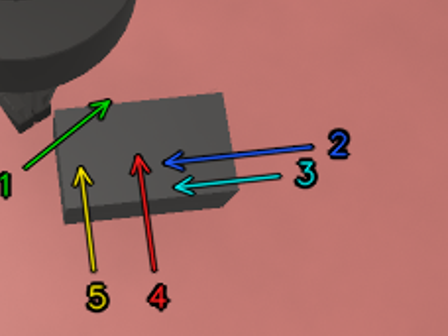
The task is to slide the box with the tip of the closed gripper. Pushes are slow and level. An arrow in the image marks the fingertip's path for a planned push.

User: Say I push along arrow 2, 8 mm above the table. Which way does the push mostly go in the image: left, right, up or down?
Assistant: left

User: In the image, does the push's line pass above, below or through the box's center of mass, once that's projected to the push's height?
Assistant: Through it

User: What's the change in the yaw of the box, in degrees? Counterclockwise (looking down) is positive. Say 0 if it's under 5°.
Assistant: 0
